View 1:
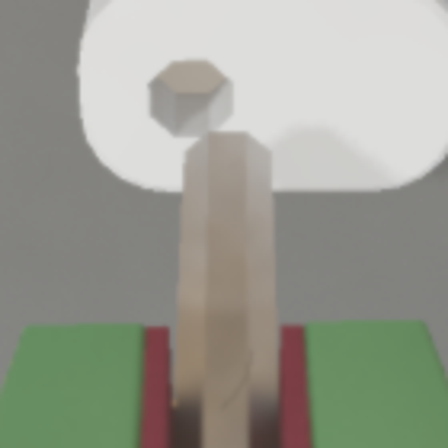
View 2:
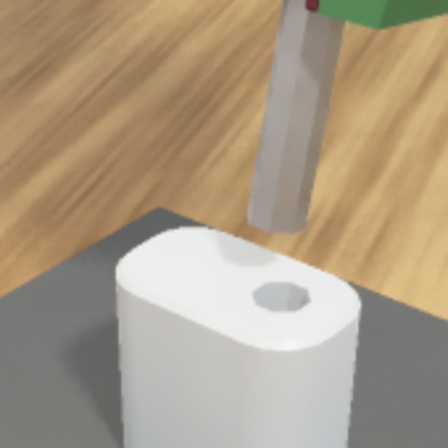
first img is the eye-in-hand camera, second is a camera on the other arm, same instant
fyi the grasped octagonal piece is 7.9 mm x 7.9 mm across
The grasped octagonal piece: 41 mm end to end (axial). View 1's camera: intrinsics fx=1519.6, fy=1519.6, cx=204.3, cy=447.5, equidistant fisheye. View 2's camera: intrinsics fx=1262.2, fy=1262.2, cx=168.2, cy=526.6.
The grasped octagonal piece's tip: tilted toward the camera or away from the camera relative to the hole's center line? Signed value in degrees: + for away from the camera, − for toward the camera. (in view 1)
-12
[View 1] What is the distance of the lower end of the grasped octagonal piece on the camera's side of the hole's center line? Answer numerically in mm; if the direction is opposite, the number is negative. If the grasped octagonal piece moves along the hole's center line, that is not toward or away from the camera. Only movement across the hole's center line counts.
-2.5
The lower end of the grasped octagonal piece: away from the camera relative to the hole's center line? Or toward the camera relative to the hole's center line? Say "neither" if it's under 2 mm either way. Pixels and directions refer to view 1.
away
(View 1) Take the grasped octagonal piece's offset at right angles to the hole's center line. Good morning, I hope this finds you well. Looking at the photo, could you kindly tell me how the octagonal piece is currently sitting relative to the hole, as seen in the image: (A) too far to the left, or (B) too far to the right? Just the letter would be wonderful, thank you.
B
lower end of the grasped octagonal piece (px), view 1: [227, 165]
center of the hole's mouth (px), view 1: [191, 99]
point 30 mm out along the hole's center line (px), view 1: [186, 251]
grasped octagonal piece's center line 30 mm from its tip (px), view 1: [226, 407]
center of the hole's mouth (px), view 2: [281, 296]
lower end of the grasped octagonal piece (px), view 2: [275, 222]
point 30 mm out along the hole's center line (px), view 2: [291, 92]
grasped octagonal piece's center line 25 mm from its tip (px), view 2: [309, 37]
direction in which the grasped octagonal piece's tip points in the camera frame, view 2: [-0.13, 0.83, 0.54]
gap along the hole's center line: 9.5 mm
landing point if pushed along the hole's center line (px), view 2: [273, 281]
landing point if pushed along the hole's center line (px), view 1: [226, 122]
